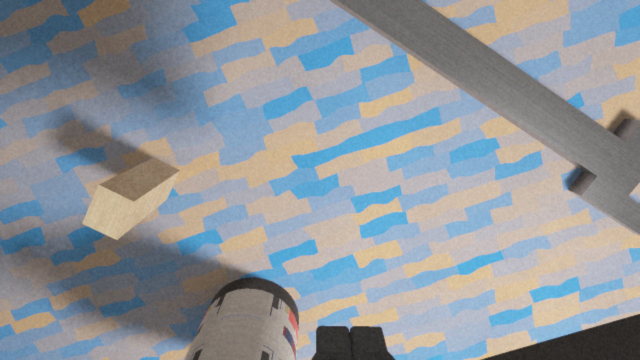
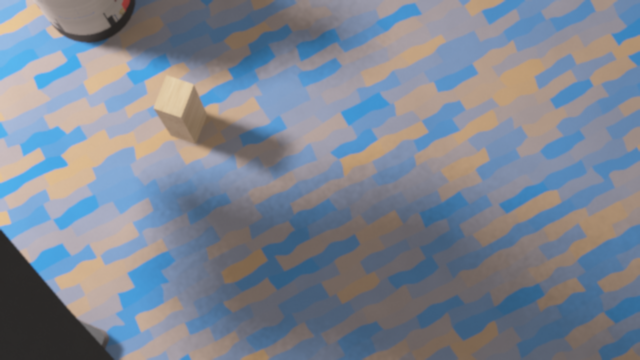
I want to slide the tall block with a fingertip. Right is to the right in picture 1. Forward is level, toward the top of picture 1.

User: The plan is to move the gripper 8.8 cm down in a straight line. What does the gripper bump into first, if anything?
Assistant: Nothing
